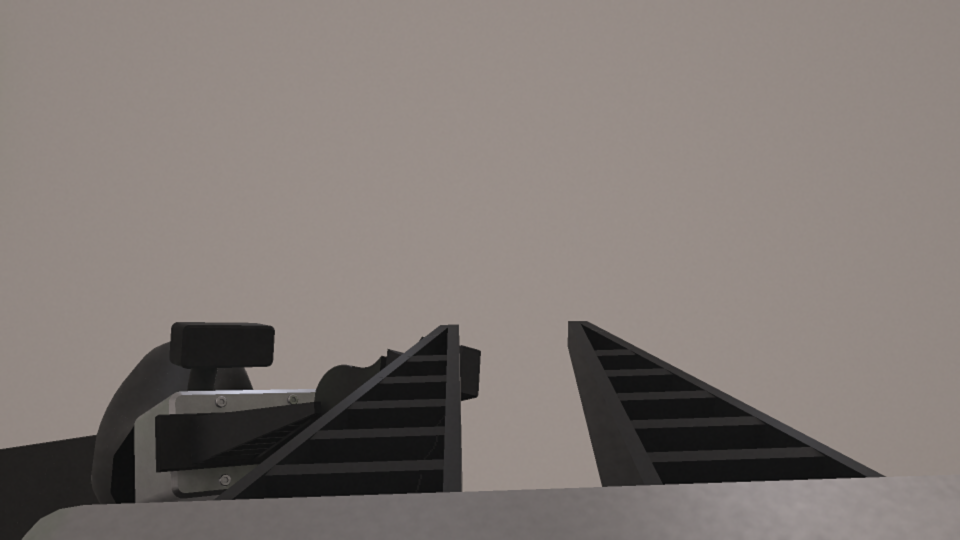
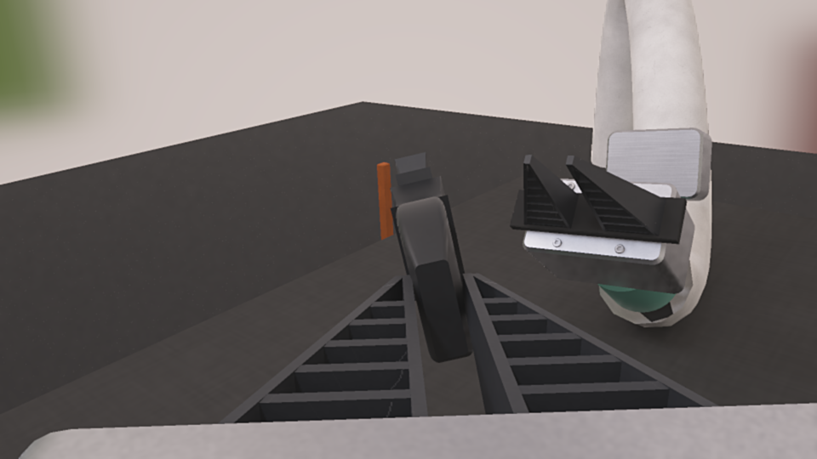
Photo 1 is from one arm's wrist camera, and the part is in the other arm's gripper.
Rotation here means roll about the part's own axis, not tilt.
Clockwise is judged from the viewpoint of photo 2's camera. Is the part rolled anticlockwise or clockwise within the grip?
anticlockwise
